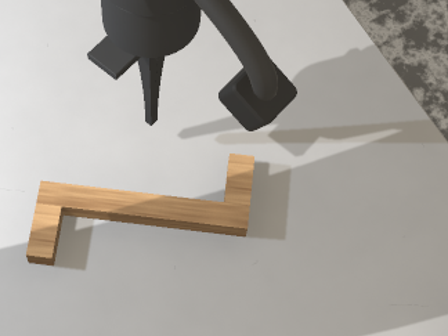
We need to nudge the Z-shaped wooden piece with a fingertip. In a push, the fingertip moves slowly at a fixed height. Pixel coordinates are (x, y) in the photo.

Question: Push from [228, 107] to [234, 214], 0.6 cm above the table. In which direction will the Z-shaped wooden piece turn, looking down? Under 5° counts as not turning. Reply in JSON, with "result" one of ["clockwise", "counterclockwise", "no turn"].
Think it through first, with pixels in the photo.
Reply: In the photo, it goes mostly down.
The center of mass is at [143, 208].
The push's line passes right of the center of mass.
Pushing down, right of the center of mass, turns it clockwise.
Answer: {"result": "clockwise"}
